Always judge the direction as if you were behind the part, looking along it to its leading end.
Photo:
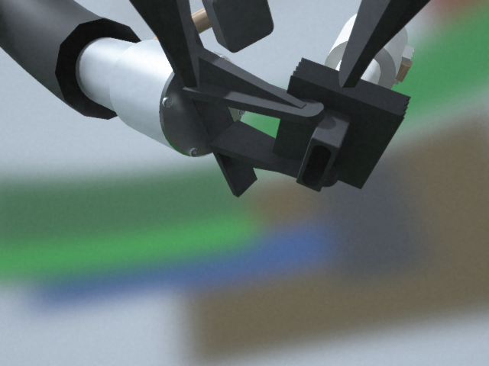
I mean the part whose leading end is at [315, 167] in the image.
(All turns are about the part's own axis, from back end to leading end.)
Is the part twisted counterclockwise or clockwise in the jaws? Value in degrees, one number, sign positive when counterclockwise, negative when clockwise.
25
